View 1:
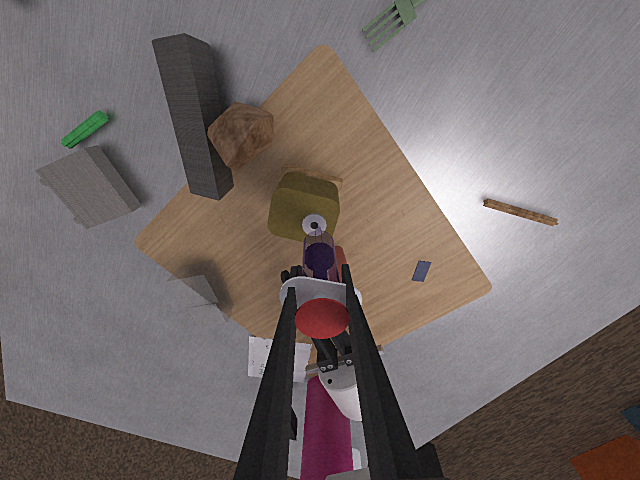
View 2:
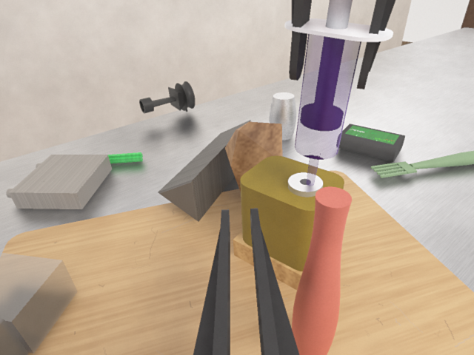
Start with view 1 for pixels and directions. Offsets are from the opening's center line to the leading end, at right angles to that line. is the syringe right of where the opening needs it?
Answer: yes

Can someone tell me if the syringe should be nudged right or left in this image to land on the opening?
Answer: It should be nudged left.

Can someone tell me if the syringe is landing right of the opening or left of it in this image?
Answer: It's landing right of it.

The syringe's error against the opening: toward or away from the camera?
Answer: Away

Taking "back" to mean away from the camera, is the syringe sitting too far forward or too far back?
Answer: too far back

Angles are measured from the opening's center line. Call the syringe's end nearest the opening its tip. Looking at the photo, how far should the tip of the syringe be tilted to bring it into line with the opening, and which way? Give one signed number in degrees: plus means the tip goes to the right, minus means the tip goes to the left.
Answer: 3°

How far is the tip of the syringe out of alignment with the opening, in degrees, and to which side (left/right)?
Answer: 3 degrees, left

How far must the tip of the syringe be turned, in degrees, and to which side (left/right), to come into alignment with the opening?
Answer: 3 degrees, right
